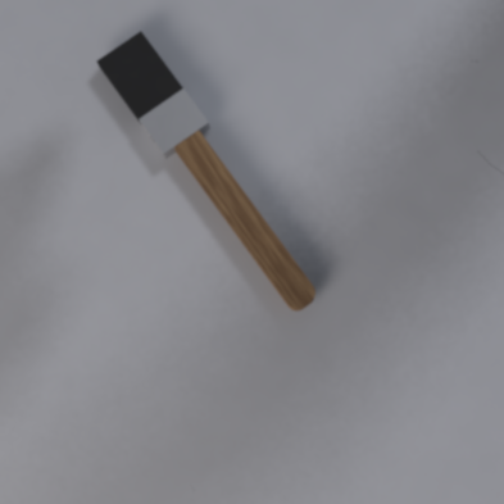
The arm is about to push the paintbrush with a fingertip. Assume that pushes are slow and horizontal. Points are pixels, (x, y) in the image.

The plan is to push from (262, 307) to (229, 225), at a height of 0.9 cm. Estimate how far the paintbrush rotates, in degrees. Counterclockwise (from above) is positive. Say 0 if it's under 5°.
0

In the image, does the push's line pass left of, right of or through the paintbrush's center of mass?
Through it
